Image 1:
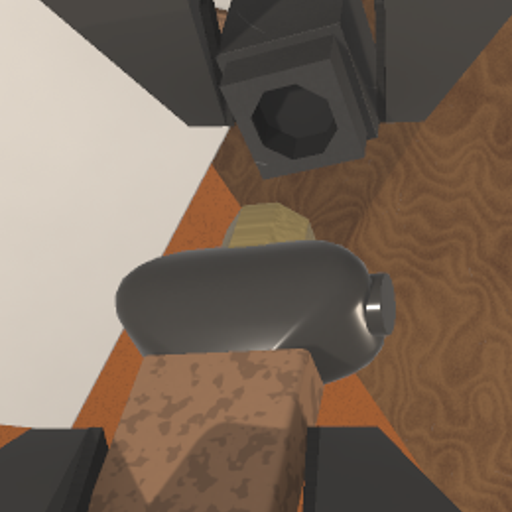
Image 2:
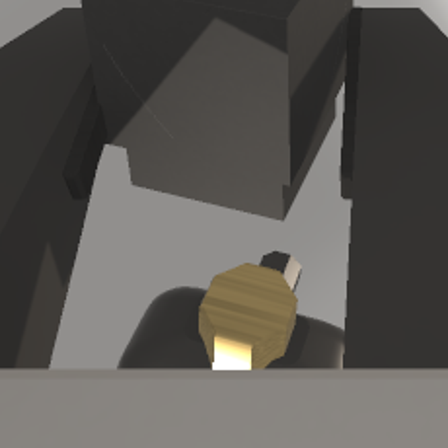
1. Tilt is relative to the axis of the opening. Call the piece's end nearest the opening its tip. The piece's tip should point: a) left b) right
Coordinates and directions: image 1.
a
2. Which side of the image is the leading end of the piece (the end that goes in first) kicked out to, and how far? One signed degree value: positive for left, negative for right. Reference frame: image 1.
-4.4°
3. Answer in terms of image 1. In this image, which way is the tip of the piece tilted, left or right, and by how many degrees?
Right, 4.4 degrees
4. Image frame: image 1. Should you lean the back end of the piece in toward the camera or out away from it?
toward
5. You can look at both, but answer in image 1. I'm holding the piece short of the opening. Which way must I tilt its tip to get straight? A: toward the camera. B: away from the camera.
B
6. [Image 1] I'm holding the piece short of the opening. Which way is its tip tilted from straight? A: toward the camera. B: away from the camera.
A
